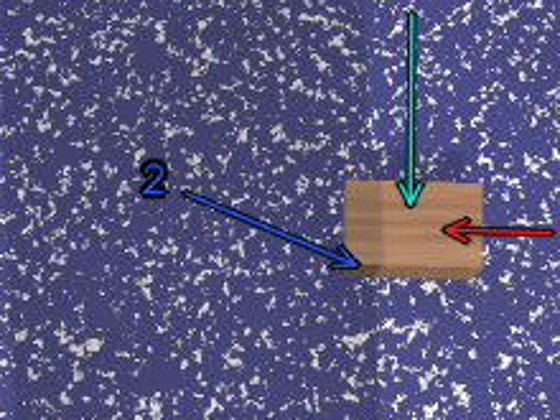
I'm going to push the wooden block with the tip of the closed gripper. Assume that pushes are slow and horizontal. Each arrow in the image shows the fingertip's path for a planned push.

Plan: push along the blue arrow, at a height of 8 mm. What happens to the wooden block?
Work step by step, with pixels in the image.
The push goes from [185, 193] to [355, 264].
In the image, it goes mostly right.
The center of mass is at [410, 230].
The push's line passes below the center of mass.
Pushing right, below the center of mass, turns it counterclockwise.
Answer: It slides, and turns counterclockwise by about 20° (seen from above).
